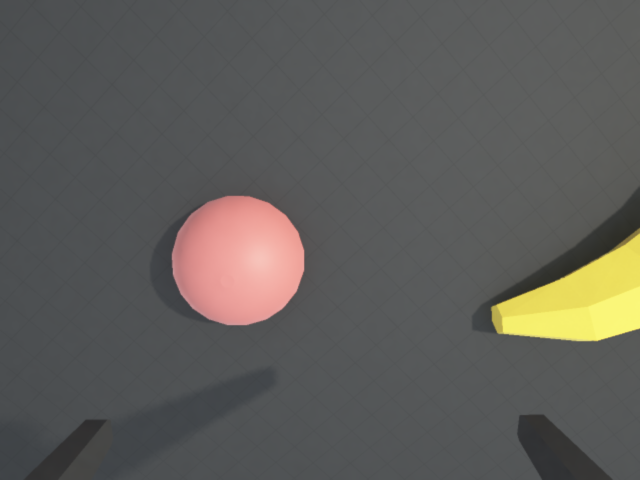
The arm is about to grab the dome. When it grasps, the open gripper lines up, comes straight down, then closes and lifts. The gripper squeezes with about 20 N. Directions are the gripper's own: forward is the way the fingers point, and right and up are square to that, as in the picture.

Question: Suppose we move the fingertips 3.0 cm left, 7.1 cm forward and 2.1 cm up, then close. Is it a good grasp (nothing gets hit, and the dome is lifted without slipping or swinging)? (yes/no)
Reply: yes
